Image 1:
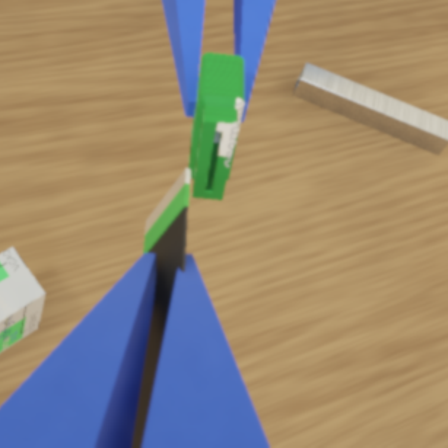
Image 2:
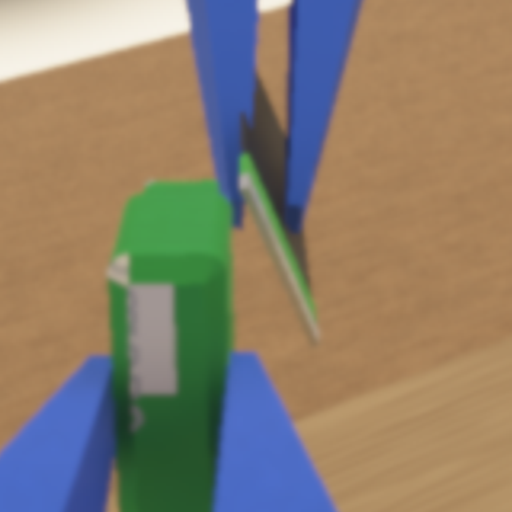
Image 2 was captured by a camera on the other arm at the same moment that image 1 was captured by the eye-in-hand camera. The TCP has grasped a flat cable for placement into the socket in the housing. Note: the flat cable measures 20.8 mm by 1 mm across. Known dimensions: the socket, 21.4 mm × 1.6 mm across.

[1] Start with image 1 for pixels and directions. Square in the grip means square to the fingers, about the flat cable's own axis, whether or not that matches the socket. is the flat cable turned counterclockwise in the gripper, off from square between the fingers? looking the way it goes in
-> no
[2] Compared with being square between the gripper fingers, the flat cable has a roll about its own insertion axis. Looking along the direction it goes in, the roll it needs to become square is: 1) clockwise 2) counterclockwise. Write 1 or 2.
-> 2
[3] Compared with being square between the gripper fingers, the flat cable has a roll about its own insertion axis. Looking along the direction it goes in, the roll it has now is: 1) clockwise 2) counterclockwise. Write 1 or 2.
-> 1
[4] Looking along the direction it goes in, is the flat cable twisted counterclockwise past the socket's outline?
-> No.
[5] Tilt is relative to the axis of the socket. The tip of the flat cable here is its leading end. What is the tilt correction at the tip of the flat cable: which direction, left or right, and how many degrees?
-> Right, 2°
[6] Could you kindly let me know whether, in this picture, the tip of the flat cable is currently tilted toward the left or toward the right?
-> The tip is tilted toward the left.
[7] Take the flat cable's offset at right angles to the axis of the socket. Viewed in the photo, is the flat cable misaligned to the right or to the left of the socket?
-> Left
